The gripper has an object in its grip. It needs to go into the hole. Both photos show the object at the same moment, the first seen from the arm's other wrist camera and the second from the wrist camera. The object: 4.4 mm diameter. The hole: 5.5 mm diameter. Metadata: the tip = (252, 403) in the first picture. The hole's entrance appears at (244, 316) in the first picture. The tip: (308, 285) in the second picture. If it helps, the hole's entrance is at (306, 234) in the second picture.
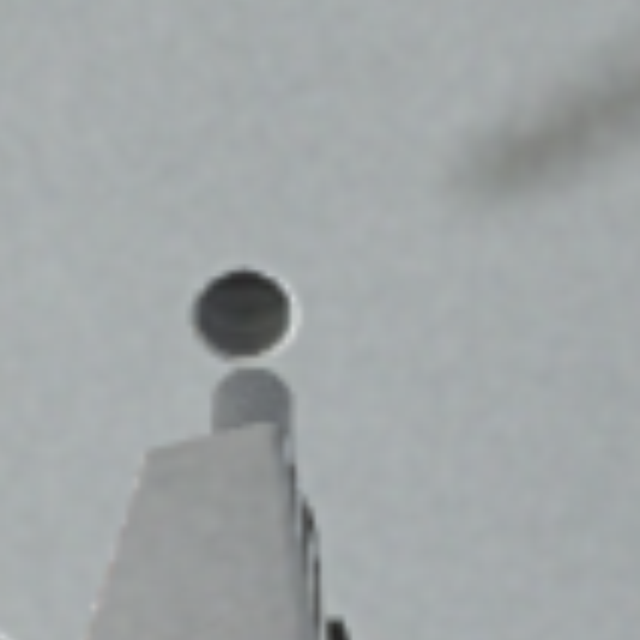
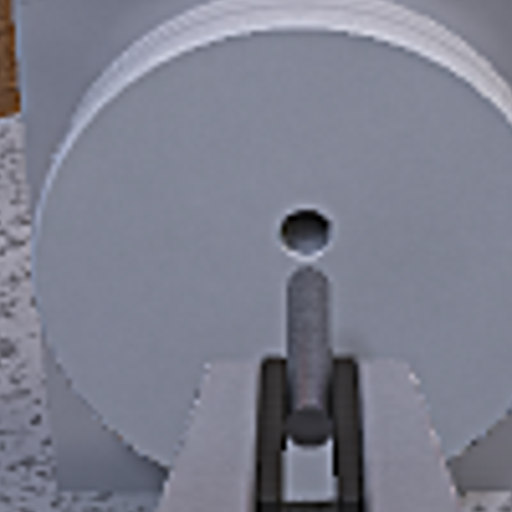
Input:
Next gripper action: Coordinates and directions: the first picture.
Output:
It's lined up and straight, so push it straight in.
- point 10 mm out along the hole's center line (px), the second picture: (306, 275)
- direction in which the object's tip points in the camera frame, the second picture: [0.00, -0.42, 0.91]
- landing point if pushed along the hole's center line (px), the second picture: (308, 239)
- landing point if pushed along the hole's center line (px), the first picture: (252, 311)
